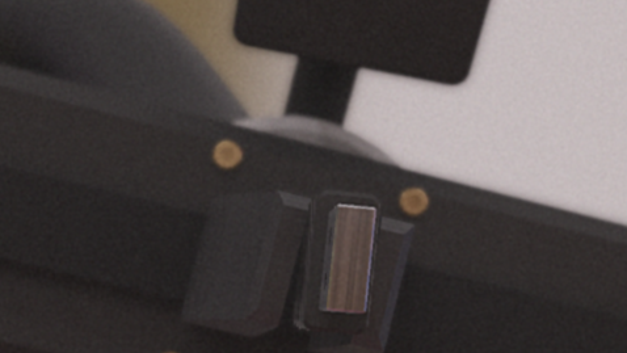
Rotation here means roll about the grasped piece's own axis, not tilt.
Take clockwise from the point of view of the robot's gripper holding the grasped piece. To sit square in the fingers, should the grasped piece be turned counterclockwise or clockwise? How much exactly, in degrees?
counterclockwise, 8°
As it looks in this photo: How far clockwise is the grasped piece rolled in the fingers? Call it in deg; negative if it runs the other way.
-8
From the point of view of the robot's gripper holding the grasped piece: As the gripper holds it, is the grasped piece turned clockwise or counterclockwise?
clockwise
